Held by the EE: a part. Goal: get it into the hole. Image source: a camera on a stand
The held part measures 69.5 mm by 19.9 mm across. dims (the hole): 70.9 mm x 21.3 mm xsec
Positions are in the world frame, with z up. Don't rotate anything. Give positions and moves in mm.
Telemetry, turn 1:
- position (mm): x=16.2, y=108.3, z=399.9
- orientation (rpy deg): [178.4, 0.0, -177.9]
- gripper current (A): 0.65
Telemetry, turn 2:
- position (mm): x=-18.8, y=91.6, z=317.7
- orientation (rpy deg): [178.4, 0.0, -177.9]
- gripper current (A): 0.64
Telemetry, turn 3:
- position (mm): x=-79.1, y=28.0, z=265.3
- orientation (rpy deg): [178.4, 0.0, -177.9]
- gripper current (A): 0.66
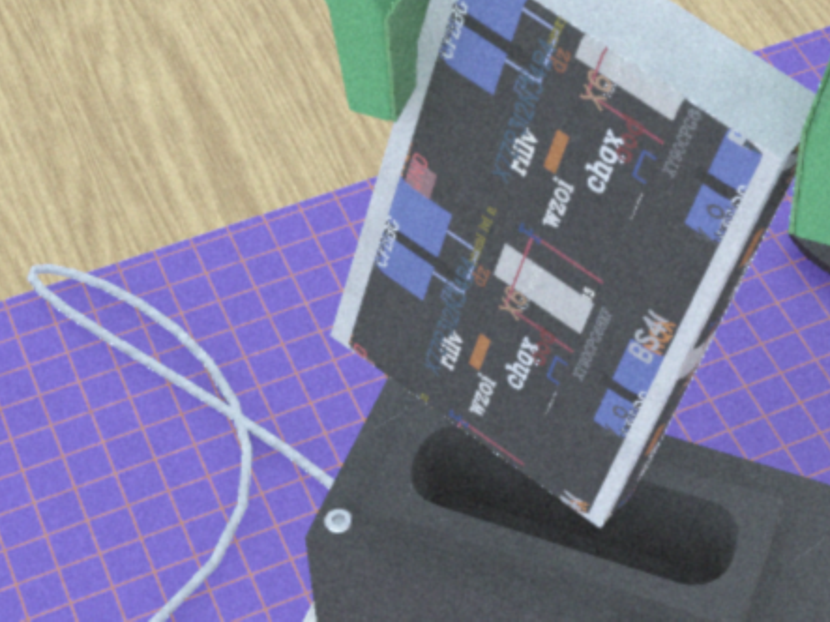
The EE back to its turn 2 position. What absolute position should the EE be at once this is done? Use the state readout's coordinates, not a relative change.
x=-18.8, y=91.6, z=317.7
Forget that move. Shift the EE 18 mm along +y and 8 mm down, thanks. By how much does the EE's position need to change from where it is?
x=0.0, y=18.0, z=-8.0
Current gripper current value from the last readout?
0.66 A
